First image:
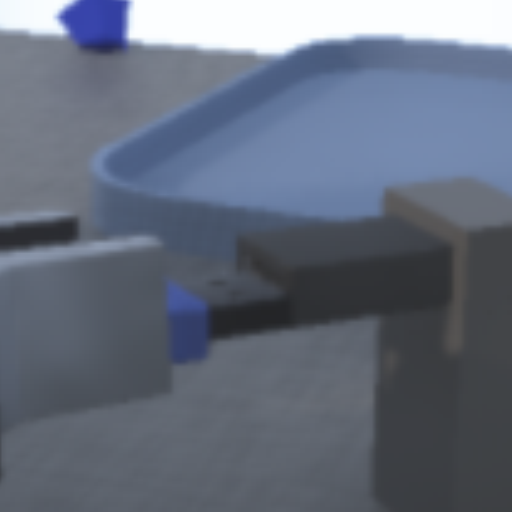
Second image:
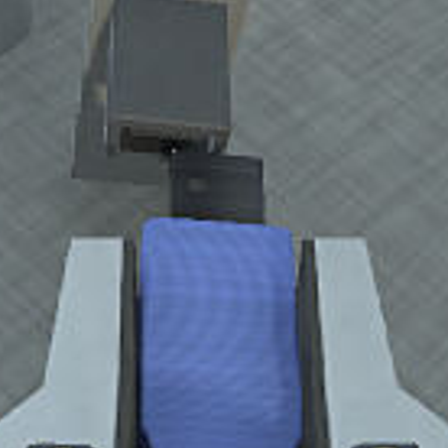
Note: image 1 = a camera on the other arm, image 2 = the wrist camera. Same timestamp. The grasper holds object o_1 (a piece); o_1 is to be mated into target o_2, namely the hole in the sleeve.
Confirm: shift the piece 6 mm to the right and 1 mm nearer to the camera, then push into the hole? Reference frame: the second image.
No. That move goes the wrong way. Move the piece 6 mm to the left and 1 mm nearer to the camera. Then guide it straight in.

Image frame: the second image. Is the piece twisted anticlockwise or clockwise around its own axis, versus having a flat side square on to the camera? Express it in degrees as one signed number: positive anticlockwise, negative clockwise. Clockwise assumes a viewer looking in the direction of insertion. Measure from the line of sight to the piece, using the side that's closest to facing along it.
-9.3

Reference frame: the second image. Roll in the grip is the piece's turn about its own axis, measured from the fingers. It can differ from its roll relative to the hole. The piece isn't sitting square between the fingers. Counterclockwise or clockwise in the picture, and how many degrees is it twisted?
Clockwise, 7.4°
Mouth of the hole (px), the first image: (261, 281)
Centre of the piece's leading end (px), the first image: (267, 300)
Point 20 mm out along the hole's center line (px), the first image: (116, 301)
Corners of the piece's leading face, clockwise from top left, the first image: (245, 270), (289, 295), (288, 330), (245, 304)
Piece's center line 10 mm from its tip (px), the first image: (194, 310)
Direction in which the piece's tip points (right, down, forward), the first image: [0.88, -0.12, 0.47]
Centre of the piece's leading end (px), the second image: (214, 163)
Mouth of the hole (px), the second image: (166, 143)
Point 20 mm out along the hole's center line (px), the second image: (164, 269)
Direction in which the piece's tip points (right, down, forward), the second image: [0.00, -0.85, 0.53]
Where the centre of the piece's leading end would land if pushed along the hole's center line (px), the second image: (213, 149)
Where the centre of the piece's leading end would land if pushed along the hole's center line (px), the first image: (283, 297)
